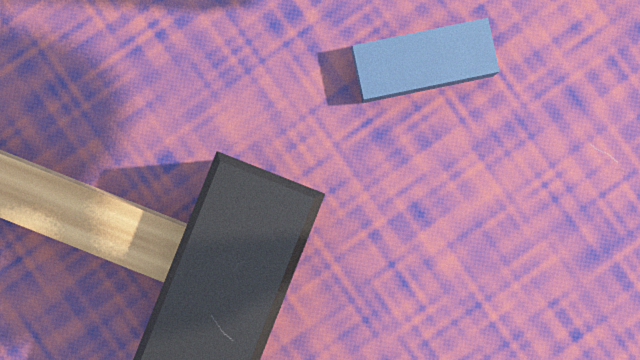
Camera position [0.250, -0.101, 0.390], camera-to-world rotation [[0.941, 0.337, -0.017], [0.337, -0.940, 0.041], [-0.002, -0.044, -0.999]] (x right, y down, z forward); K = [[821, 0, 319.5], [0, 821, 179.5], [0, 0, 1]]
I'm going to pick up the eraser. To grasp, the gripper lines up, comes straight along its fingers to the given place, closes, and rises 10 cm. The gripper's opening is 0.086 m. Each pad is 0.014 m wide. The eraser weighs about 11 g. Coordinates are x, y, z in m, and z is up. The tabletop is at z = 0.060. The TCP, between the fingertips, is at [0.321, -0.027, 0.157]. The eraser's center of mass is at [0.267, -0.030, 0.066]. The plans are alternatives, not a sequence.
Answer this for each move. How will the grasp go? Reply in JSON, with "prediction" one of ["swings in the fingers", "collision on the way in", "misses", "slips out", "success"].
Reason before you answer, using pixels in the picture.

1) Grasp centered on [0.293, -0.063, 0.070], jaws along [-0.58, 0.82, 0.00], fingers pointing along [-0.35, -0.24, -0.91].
Open fingertips: [429, 56] and [490, 268]
Their height above the table: 0.010 m
Way in: a finger hits the eraser at [445, 43].
Answer: {"prediction": "collision on the way in"}

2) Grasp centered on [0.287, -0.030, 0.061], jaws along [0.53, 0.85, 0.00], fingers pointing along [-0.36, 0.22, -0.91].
Open fingertips: [385, 147] and [552, 15]
Their height above the table: 0.001 m
Way in: a finger hits the table at [388, 163].
Answer: {"prediction": "collision on the way in"}
